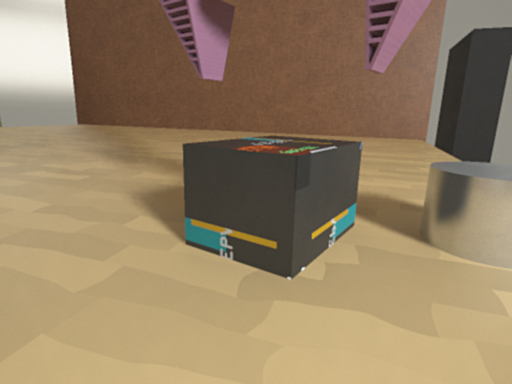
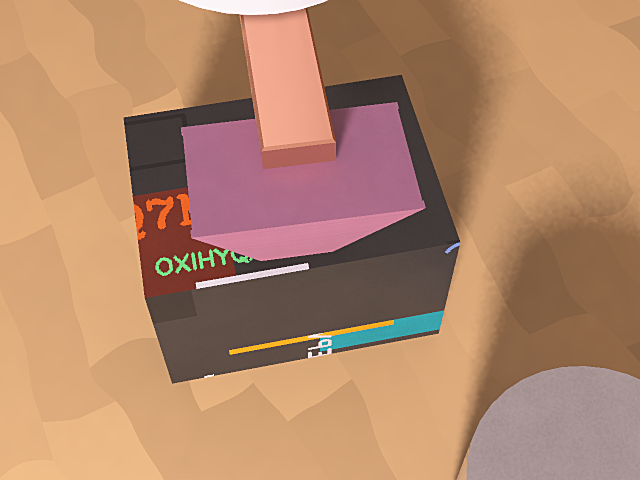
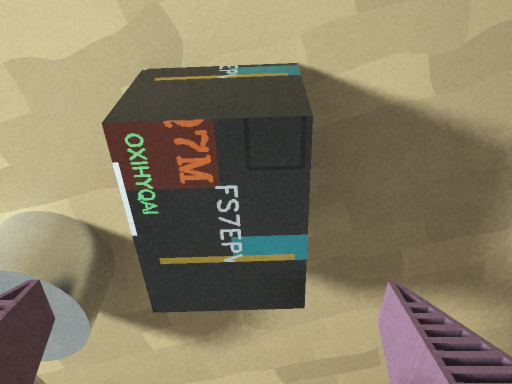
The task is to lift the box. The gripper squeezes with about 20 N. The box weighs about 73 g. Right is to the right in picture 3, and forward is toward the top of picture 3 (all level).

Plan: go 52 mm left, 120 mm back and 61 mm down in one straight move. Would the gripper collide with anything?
Yes
